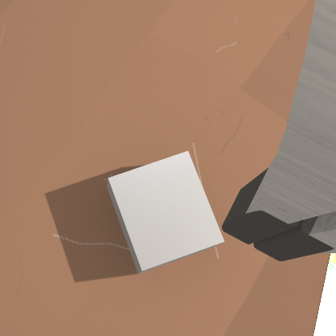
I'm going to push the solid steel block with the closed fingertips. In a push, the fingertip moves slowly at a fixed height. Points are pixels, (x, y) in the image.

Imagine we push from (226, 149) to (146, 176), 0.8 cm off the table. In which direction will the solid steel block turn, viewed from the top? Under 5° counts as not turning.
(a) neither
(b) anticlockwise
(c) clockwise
b
